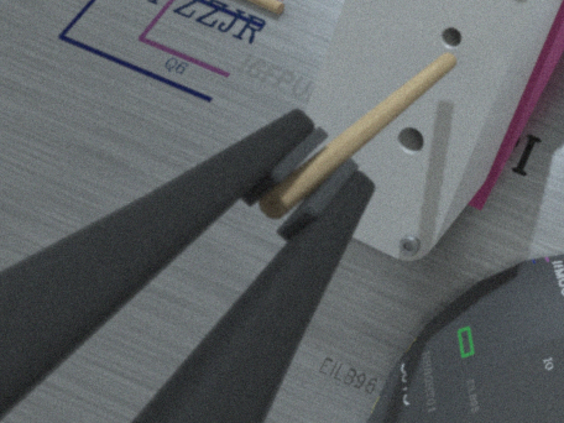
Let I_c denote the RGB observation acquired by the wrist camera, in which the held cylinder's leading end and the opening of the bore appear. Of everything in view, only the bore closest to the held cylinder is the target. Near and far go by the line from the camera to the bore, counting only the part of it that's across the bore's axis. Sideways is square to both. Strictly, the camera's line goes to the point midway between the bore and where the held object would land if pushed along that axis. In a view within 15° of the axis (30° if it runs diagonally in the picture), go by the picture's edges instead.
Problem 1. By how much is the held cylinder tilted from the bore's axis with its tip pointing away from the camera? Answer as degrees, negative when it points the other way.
-4
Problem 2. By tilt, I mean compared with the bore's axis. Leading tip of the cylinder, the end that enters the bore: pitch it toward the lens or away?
Away
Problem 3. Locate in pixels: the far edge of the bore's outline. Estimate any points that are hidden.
(442,42)
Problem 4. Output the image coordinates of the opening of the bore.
(451,37)
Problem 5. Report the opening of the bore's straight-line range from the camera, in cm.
15.5 cm
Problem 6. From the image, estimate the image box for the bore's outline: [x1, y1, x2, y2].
[441, 27, 461, 47]
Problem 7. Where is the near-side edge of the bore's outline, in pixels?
(460,33)
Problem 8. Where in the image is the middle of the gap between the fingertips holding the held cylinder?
(326,157)
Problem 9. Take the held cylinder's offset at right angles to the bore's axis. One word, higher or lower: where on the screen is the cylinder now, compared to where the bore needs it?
lower
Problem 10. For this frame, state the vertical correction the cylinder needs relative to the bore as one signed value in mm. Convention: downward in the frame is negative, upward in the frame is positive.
+5 mm
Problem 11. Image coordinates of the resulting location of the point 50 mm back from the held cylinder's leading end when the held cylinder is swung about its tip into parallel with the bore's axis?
(333,124)
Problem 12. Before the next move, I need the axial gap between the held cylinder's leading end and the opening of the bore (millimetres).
3 mm
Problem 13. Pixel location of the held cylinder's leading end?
(448,60)
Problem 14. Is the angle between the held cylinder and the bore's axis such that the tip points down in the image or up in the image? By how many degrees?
up, 5°
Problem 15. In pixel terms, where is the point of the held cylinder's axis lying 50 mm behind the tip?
(329,158)
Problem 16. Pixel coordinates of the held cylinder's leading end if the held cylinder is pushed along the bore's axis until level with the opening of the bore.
(452,58)
